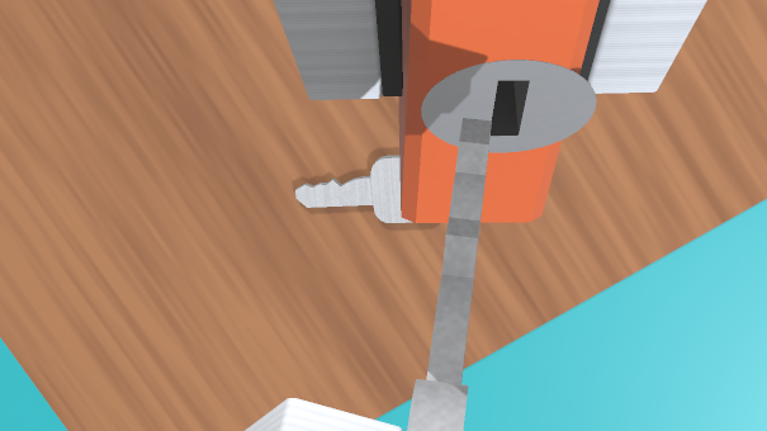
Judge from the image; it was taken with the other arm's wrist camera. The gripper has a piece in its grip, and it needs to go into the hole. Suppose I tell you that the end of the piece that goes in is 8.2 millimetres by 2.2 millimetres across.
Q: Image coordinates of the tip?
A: (476, 127)

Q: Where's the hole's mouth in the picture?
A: (508, 108)

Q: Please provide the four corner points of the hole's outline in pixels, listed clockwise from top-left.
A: (498, 80), (529, 79), (518, 135), (488, 135)

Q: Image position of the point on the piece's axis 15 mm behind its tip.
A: (453, 309)

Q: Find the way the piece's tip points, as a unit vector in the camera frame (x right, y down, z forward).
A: [0.12, -0.83, 0.55]

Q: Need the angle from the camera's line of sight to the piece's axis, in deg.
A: 58

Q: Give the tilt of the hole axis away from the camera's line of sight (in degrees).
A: 58

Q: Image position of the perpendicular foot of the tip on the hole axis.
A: (512, 152)

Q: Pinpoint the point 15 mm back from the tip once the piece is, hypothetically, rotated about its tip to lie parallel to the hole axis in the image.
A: (488, 312)

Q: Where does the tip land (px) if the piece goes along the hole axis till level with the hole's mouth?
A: (473, 83)

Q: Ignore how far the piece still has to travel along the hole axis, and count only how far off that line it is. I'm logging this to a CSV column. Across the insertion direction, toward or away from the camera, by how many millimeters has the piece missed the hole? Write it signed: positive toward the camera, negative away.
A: 4.1

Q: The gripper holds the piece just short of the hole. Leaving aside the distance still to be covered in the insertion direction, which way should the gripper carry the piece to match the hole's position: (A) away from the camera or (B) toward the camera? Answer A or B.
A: A

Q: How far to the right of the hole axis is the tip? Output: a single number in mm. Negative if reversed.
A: -2.6

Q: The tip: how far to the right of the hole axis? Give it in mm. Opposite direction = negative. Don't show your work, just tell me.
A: -2.6

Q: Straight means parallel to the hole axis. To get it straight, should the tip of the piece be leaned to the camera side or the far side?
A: Lean it 2° to the camera side.

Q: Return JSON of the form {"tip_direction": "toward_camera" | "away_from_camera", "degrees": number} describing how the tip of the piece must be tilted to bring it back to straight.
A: {"tip_direction": "toward_camera", "degrees": 2}

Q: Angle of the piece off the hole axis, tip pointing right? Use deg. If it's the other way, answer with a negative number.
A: 9

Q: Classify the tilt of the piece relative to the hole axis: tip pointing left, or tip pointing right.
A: right

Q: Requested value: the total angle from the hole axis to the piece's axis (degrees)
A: 9
